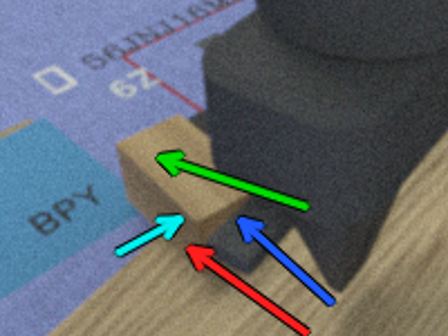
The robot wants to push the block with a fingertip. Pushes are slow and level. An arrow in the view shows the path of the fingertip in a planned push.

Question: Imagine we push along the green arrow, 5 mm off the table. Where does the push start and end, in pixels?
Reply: From (305, 206) to (160, 157)

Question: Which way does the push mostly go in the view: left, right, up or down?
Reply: left

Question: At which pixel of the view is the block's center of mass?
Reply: (191, 192)

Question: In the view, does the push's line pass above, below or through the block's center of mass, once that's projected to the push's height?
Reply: Above it

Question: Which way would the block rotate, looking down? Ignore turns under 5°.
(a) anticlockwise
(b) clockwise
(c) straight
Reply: a
